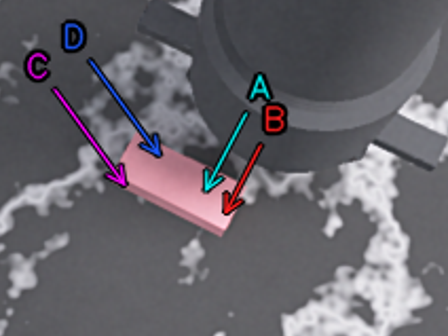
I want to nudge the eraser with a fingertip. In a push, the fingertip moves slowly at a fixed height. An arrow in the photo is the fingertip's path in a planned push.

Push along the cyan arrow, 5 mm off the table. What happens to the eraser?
It slides, and turns clockwise by about 15° (seen from above).
